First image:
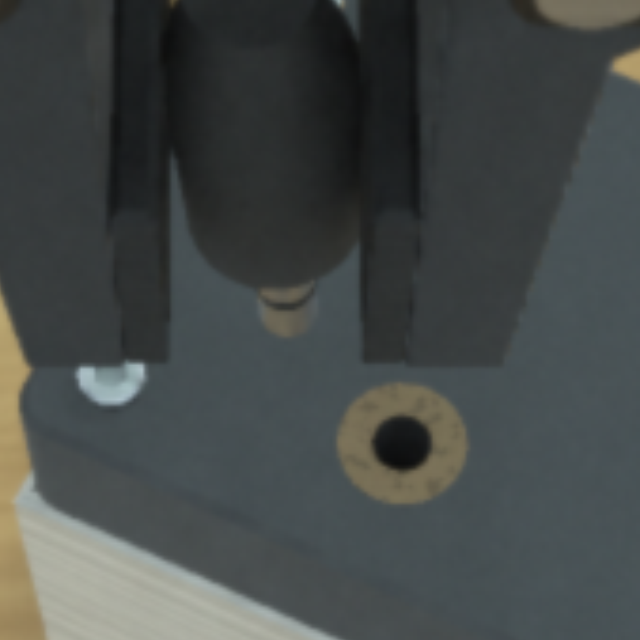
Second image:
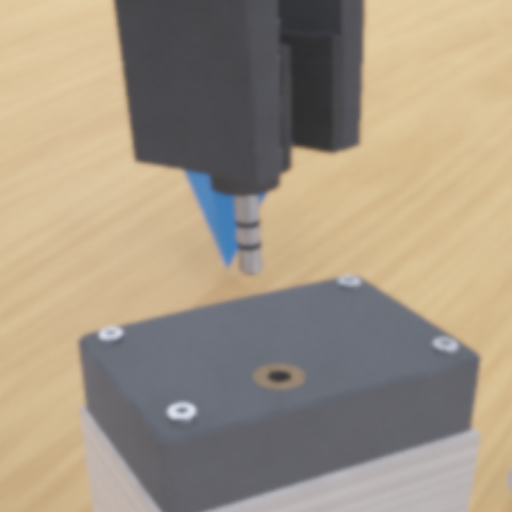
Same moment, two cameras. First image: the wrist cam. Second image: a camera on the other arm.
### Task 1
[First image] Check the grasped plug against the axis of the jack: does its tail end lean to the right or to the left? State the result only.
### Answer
left
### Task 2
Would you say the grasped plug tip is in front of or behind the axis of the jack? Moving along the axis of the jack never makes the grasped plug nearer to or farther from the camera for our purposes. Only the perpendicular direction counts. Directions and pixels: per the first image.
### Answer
in front
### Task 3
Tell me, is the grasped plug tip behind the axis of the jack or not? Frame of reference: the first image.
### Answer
no
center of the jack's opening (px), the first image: (402,443)
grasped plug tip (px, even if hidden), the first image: (289,313)
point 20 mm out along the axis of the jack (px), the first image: (418,319)
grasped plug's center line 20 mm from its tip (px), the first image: (270,156)
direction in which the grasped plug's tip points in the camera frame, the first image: [0.06, 0.30, 0.95]
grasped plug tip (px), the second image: (251,271)
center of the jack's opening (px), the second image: (279,376)
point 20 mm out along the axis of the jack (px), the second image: (279,265)
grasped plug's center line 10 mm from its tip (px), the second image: (247,210)
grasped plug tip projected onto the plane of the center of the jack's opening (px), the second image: (252,395)
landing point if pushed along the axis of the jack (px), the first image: (286,447)
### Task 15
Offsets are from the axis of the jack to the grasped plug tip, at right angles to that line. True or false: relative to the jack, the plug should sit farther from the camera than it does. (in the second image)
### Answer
True
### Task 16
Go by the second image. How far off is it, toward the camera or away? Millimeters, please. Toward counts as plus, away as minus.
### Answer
+6.5 mm
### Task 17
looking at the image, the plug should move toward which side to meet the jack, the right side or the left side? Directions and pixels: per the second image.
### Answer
the right side
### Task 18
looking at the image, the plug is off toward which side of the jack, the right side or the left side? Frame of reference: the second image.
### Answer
the left side
